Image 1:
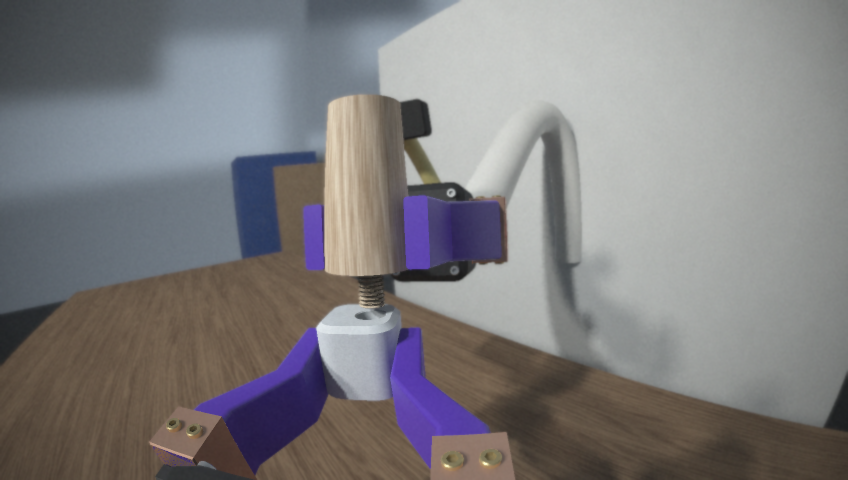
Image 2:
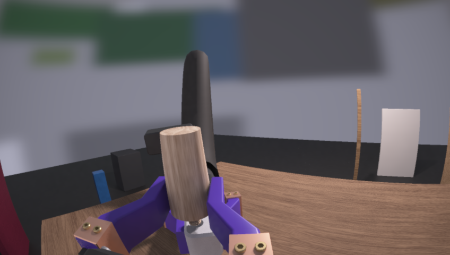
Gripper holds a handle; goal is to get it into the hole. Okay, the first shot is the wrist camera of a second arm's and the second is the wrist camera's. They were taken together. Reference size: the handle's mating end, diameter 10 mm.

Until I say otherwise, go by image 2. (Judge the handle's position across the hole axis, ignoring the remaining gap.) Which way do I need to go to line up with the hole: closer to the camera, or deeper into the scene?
Deeper into the scene.
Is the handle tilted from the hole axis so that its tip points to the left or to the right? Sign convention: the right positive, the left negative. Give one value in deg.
1
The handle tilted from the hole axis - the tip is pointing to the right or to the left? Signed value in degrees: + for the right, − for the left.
1
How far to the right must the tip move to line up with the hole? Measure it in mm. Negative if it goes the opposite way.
1
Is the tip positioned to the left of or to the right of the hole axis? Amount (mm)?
left, 1 mm
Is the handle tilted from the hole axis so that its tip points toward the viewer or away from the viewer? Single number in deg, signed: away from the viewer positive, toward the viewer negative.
1
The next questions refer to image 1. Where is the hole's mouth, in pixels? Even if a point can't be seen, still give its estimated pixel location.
(370, 314)
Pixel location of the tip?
(372, 305)
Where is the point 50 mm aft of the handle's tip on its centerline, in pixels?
(365, 167)
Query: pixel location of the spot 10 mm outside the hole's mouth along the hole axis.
(368, 288)
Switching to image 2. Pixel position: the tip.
(195, 222)
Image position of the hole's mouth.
(196, 223)
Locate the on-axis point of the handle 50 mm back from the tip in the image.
(184, 164)
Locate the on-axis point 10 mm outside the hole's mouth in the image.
(194, 213)
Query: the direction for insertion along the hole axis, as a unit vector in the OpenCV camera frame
[0.06, 0.98, 0.18]
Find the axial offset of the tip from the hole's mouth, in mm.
3 mm
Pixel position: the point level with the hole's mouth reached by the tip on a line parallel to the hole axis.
(195, 224)
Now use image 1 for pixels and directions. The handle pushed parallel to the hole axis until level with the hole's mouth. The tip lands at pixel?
(373, 312)
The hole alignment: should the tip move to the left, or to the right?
left
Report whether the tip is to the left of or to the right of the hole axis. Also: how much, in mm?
right, 1 mm
